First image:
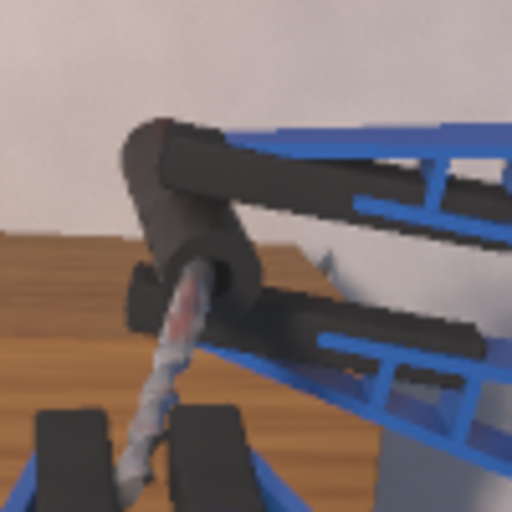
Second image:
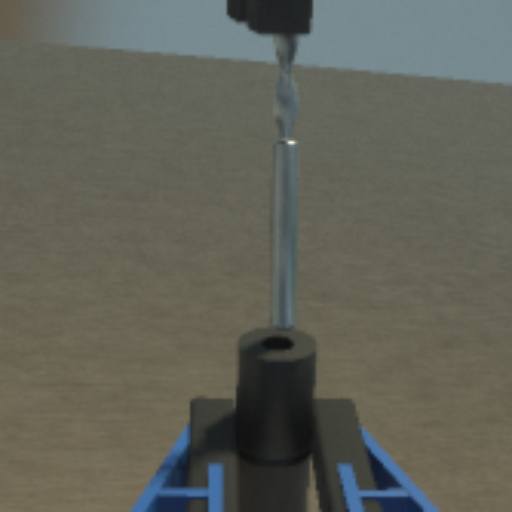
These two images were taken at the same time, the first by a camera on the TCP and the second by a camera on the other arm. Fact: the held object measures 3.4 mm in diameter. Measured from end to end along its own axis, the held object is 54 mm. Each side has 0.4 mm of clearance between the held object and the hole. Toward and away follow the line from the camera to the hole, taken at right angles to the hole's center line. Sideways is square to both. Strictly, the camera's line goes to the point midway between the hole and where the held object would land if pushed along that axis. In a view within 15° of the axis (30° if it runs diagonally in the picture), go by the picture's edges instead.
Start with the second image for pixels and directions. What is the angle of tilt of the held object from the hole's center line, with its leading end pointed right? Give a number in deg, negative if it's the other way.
2

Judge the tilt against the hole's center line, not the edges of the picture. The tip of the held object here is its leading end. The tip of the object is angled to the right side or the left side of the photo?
It is angled to the right side.

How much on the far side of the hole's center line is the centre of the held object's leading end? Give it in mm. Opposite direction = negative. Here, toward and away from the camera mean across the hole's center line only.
1.9

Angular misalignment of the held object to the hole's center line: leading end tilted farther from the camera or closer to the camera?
Closer

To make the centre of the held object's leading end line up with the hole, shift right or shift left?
Left

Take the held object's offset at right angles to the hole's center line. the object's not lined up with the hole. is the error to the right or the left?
to the right
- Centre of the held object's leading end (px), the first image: (199, 274)
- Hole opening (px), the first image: (213, 279)
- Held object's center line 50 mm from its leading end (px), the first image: (137, 470)
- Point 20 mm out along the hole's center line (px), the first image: (244, 353)
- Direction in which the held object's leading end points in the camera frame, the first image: [0.18, -0.16, 0.97]
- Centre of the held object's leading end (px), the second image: (283, 327)
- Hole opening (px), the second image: (277, 343)
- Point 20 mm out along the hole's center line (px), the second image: (283, 198)
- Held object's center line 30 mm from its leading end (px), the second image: (285, 98)
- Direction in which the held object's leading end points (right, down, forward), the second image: [-0.01, 1.00, 0.03]
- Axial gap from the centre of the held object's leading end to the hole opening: 1.4 mm
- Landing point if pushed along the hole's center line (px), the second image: (282, 337)
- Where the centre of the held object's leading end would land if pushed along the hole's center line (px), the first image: (197, 269)
